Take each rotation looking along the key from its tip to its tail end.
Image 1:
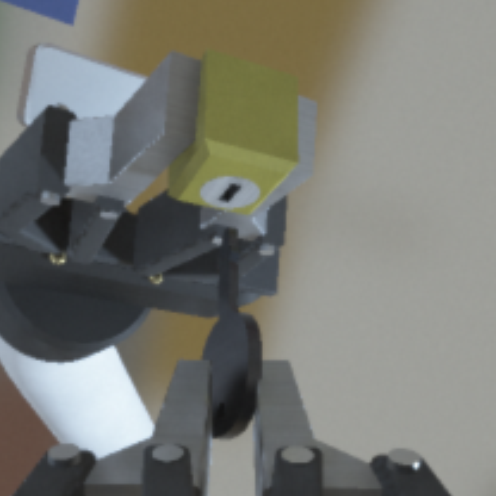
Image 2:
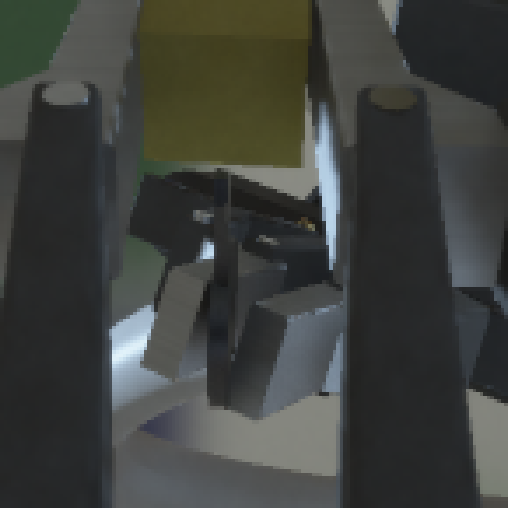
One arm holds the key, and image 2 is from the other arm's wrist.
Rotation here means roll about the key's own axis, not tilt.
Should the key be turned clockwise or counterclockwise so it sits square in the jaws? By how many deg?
clockwise, 23.9°
